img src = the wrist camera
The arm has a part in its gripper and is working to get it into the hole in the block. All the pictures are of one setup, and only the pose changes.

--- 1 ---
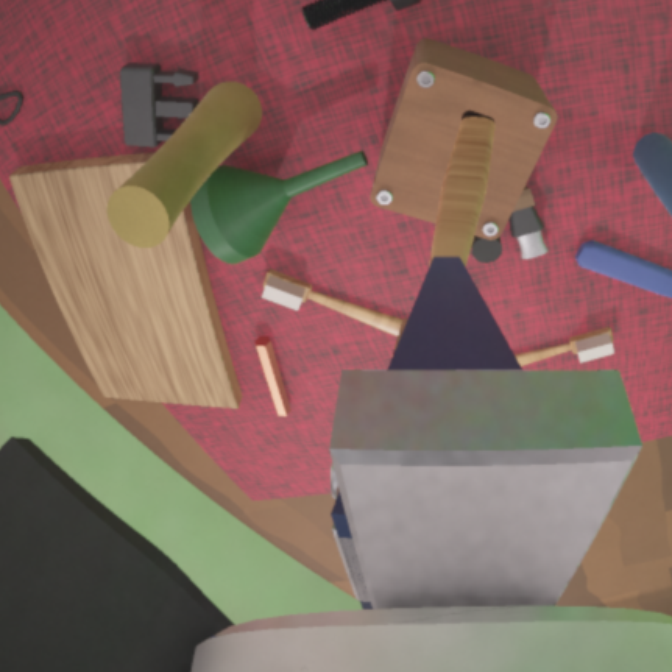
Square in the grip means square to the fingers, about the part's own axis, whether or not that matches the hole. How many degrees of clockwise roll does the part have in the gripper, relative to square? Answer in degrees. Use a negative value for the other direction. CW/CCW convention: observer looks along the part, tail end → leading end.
0
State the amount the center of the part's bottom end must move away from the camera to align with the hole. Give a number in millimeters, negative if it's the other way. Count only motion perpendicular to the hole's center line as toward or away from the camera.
3.1

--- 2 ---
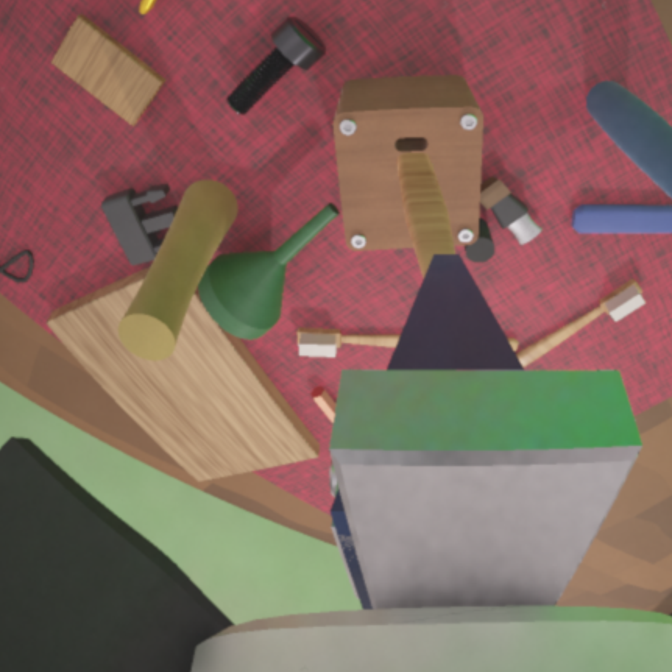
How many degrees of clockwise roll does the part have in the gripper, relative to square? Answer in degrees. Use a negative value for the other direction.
0
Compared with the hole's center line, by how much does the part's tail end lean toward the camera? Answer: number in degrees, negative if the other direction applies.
6
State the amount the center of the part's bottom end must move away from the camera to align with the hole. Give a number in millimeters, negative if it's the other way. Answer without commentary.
0.2

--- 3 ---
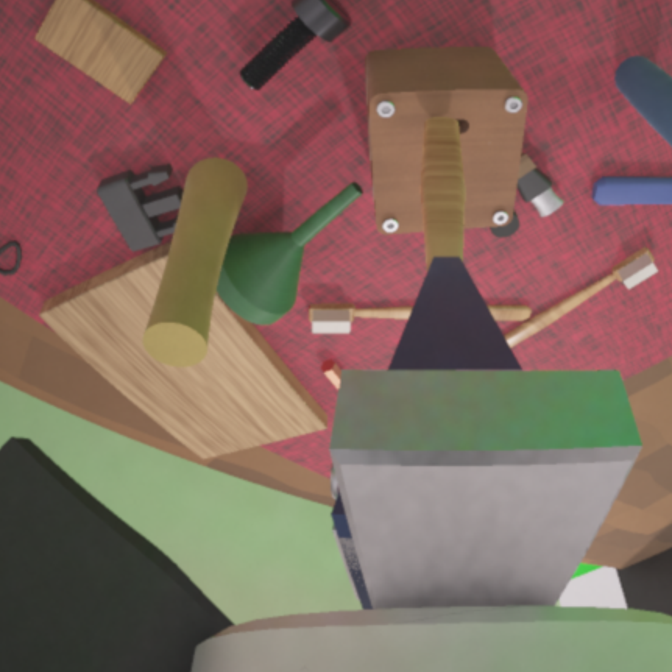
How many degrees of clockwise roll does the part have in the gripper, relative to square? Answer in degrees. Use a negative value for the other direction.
0
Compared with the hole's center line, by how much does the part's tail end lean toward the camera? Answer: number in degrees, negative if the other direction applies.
9
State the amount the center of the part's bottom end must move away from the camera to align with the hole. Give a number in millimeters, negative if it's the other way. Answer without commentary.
4.6

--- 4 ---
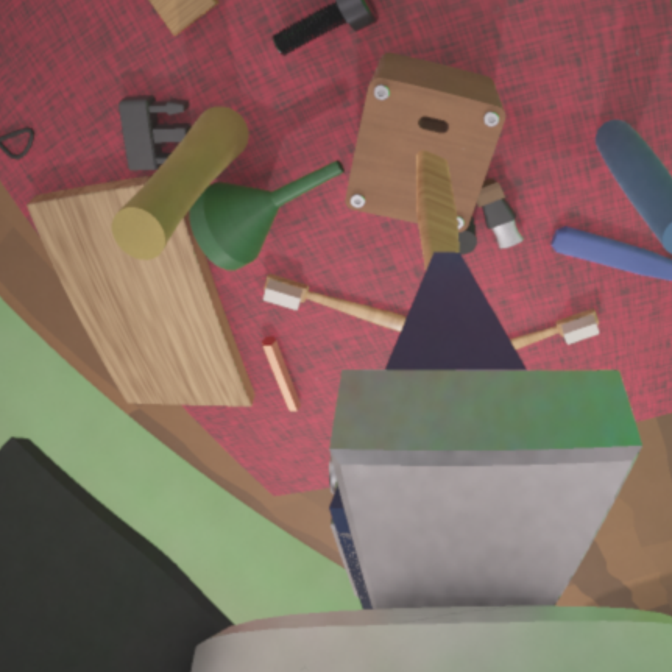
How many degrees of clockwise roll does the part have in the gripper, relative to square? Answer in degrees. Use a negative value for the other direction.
24
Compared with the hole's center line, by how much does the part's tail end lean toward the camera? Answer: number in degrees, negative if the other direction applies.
6
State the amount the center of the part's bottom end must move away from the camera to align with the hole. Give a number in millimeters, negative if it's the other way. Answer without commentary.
-2.2

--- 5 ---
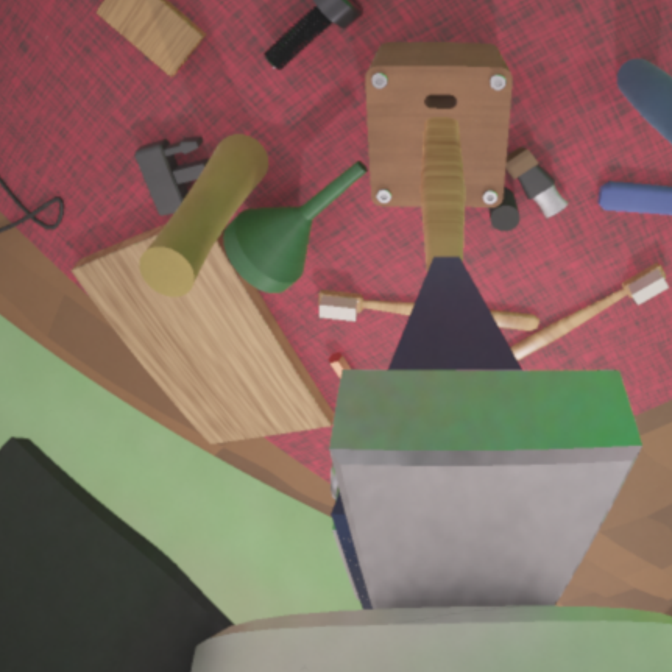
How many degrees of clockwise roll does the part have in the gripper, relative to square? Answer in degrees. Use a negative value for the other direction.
0
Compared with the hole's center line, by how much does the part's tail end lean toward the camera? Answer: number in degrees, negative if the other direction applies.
0
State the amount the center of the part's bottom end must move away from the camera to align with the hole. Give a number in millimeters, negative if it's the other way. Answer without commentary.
0.0

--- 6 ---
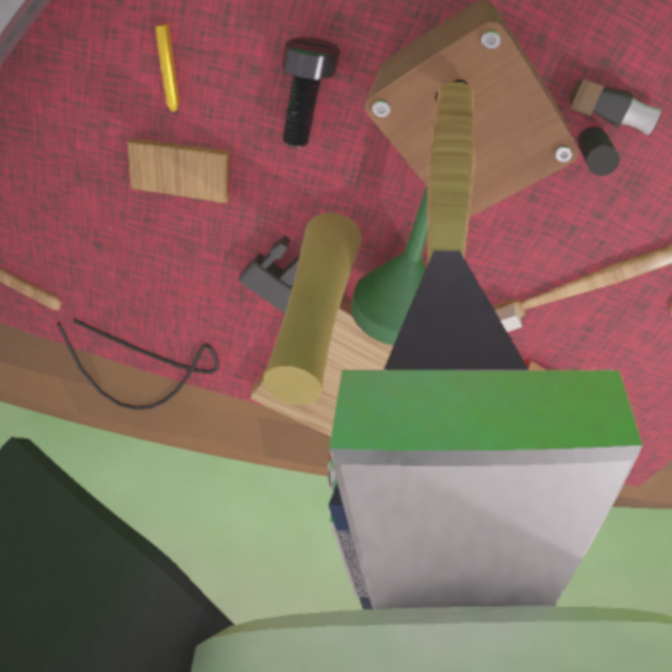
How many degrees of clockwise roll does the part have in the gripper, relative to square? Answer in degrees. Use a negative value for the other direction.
0
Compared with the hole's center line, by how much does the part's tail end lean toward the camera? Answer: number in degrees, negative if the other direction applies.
-4
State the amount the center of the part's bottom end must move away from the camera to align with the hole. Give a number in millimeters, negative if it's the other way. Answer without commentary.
2.6
